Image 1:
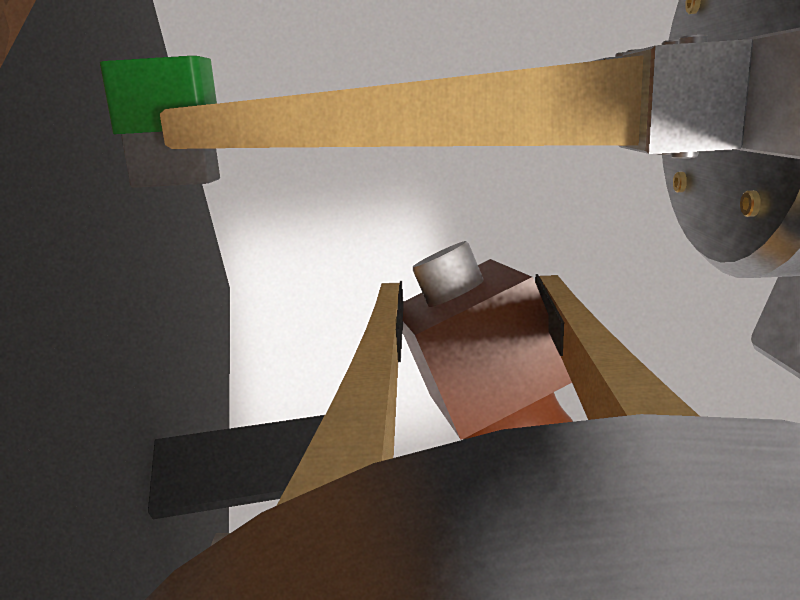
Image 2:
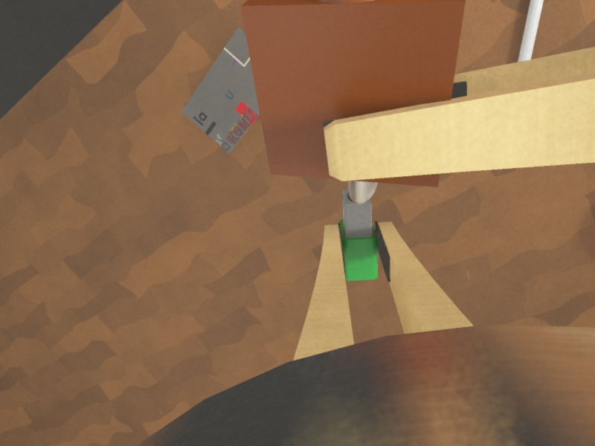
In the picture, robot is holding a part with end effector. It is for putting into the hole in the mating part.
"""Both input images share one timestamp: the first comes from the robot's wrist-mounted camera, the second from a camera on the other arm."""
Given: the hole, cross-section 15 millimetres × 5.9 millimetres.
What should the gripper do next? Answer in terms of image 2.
Tilt the part's back end 20° away from the camera, pivoting on its leading end. Twist it 14° counterclockwise, as seen from its back end. Move the part 2 mm left and 58 mm away from the camera. Then push it straight in.
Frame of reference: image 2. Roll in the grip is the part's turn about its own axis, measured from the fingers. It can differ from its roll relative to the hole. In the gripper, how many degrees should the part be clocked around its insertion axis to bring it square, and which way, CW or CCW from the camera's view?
14° CCW
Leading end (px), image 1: x=439, y=253
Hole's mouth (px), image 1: x=176, y=183
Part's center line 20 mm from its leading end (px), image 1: x=471, y=328
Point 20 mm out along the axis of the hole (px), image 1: x=190, y=270
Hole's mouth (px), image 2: x=356, y=196
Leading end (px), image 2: x=363, y=182
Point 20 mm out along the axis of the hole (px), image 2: x=354, y=134
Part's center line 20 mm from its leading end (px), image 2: x=364, y=86
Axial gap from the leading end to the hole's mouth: 19 mm
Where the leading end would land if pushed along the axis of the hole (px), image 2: x=366, y=271
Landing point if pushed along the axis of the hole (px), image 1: x=436, y=168
